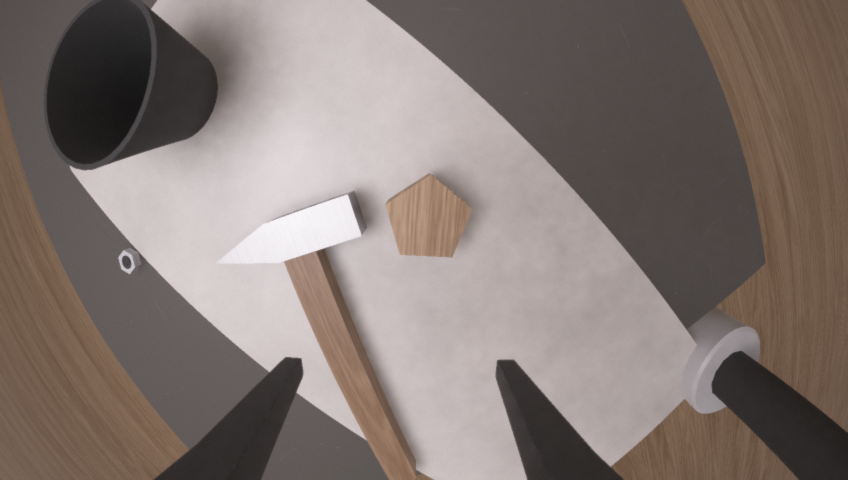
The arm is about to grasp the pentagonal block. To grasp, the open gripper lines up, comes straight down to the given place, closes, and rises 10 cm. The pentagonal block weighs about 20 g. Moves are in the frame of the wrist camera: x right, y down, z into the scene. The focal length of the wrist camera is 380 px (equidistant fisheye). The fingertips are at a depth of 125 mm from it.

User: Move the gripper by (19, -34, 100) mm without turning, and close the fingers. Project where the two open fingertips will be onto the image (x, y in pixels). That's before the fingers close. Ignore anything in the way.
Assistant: (383, 258) and (497, 258)

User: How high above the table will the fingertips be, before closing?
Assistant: 9 mm

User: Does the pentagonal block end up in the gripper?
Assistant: No.
